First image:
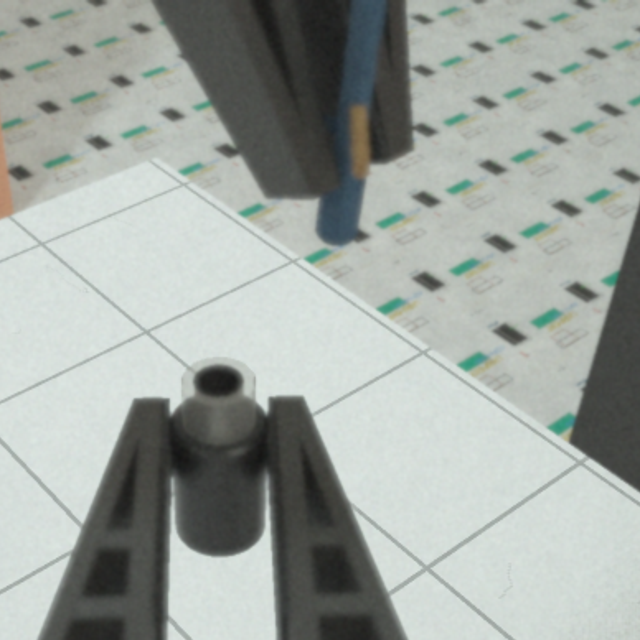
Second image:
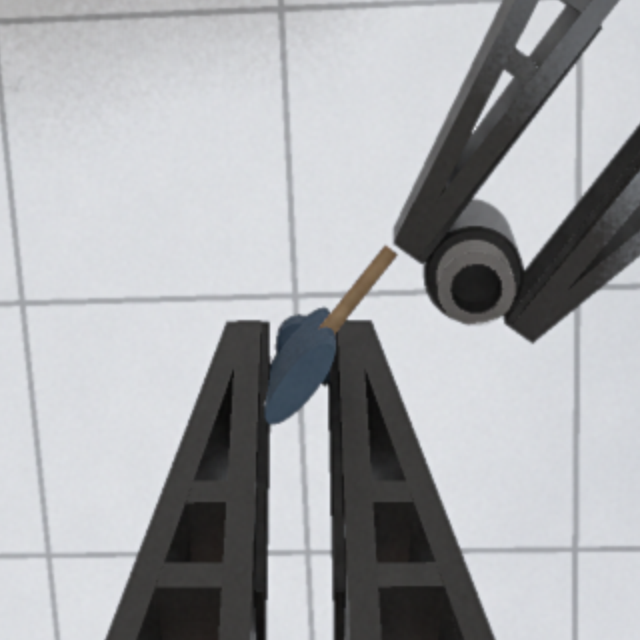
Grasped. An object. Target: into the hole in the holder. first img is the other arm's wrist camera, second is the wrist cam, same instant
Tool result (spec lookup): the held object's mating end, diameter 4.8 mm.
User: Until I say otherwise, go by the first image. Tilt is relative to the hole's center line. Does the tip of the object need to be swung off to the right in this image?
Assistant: Yes.
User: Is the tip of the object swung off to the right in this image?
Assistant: No.
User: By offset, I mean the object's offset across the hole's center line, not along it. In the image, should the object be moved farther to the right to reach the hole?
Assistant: No
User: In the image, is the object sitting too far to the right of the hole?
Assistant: Yes
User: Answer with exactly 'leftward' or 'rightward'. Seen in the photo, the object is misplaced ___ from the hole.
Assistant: rightward
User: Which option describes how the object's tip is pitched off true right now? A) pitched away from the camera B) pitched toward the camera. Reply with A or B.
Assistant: A
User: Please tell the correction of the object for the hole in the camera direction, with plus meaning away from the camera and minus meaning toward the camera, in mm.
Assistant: -13.6 mm
